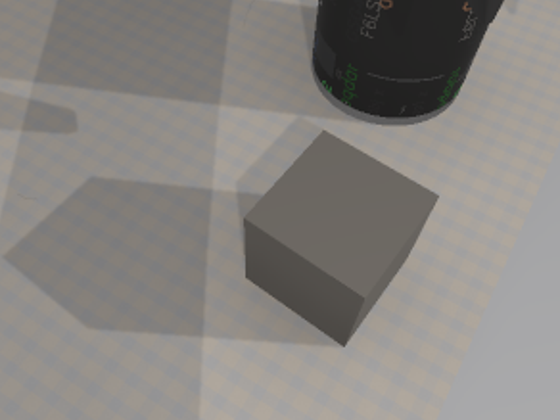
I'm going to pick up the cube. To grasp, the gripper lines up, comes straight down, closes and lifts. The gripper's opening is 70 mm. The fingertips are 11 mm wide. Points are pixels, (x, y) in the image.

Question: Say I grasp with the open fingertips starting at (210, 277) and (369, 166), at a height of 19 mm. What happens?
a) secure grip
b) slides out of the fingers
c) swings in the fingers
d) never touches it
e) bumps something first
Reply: a
